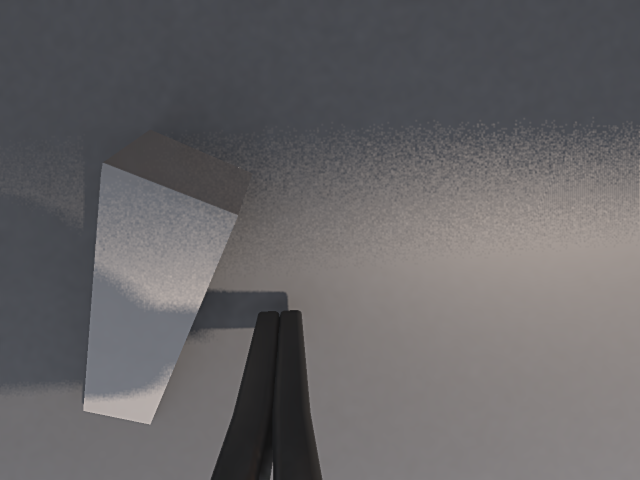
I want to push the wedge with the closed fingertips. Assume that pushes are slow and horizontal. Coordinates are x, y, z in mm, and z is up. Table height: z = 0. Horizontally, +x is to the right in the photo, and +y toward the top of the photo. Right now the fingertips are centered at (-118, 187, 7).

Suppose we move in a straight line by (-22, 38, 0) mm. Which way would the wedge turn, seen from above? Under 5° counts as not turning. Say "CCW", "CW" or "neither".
CCW

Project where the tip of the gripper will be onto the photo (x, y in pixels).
(171, 210)

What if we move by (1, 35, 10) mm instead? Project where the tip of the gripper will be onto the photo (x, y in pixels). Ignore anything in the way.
(272, 244)
